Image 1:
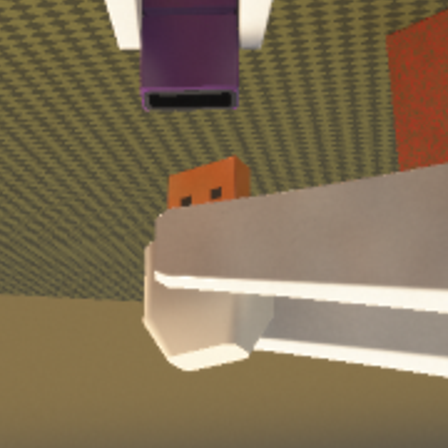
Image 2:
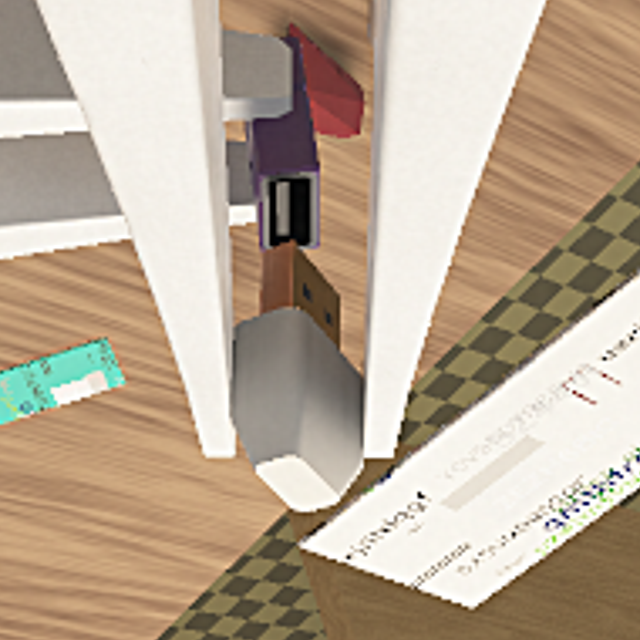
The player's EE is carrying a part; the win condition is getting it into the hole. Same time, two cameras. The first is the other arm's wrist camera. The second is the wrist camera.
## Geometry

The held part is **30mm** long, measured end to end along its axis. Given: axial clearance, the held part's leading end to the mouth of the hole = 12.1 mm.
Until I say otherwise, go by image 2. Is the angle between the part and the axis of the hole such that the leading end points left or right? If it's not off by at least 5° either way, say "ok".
Right

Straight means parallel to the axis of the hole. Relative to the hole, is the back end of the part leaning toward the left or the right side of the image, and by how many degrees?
Toward the left side, 7 degrees

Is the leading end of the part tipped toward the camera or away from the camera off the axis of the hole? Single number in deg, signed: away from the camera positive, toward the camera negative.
1

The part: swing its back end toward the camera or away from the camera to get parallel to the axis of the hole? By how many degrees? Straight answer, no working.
Away, 1°

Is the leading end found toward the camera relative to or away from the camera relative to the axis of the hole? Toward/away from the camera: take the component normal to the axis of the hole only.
Toward

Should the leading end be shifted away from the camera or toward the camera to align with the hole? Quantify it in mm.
Away, 3 mm

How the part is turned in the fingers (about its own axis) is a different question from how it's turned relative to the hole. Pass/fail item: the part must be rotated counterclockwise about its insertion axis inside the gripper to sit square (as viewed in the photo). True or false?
False

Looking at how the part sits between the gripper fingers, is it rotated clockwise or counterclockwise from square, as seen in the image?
Counterclockwise

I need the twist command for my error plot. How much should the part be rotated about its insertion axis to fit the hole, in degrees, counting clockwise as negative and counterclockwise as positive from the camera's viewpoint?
-29°

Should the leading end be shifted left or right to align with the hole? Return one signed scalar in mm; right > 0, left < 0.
0
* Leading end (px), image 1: (208, 171)
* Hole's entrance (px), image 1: (190, 100)
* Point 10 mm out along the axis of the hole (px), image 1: (190, 158)
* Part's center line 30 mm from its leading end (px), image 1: (208, 355)
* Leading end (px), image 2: (301, 273)
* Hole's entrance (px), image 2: (290, 213)
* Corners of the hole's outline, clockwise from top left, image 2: (268, 179), (311, 176), (311, 244), (270, 248)
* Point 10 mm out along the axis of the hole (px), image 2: (299, 275)
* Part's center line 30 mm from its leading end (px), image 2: (297, 483)
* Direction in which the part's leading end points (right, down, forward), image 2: [0.00, -0.87, 0.50]
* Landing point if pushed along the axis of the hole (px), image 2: (290, 197)
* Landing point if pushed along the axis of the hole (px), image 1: (208, 100)
